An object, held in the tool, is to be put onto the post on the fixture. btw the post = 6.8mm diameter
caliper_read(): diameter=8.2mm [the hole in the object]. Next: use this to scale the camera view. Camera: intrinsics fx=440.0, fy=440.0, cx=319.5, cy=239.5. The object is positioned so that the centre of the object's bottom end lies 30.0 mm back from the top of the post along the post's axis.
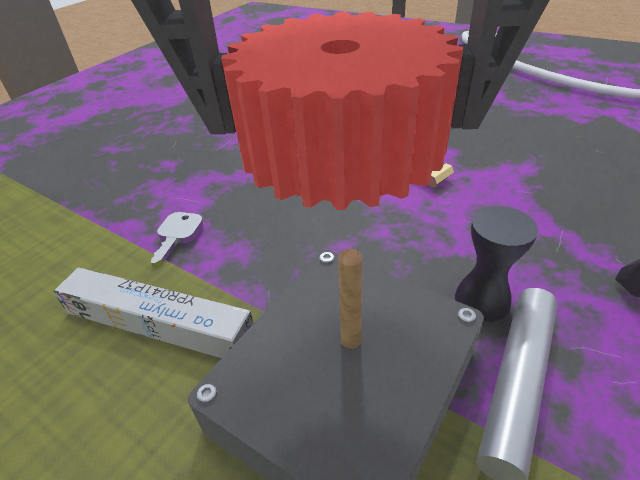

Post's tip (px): (350, 253)
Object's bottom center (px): (342, 146)
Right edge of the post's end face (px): (357, 253)
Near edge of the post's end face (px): (350, 258)
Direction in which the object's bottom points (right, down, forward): [0.05, 0.74, 0.67]
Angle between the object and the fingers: 0.1°
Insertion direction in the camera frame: [0.05, 0.75, 0.66]
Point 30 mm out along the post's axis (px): (349, 160)
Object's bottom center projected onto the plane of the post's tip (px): (344, 238)
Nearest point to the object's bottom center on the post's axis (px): (349, 160)
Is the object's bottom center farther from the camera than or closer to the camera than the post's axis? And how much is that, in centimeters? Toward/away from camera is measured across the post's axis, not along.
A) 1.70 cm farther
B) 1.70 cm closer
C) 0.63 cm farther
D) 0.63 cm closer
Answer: C
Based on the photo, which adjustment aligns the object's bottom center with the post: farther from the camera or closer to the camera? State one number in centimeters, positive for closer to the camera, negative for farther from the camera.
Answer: +0.63
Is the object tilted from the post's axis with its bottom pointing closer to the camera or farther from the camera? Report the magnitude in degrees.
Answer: 0.9° farther
